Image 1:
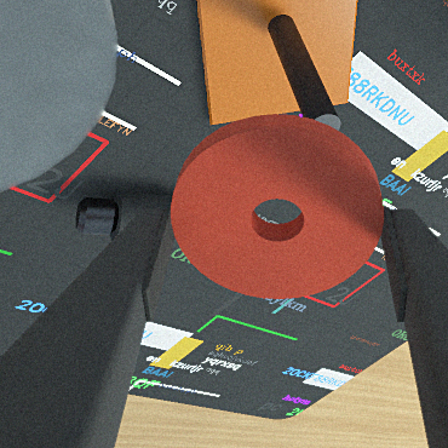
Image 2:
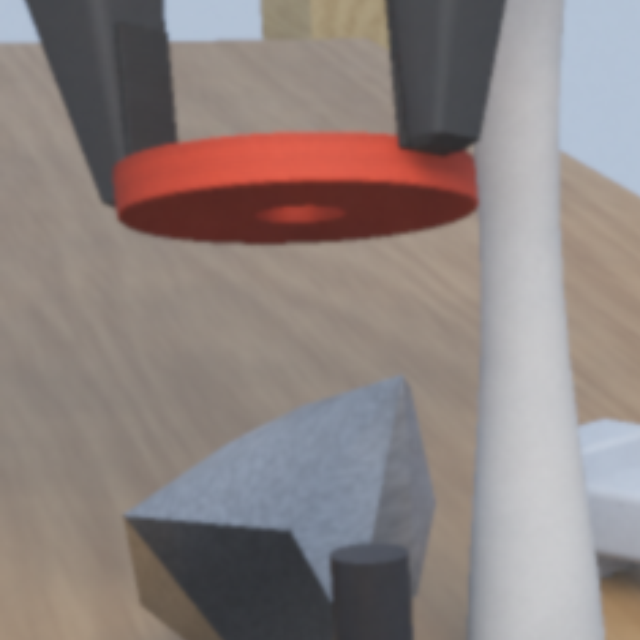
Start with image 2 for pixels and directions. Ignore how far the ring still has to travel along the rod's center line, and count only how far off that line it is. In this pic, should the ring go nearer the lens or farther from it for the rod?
Nearer
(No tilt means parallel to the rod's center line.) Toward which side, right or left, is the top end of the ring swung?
left
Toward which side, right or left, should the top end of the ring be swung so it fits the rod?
right
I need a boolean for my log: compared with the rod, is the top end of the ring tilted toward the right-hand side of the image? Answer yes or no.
no
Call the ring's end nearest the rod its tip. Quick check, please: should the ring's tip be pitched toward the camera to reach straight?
No
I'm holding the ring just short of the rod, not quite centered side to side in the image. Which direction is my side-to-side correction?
Rightward.
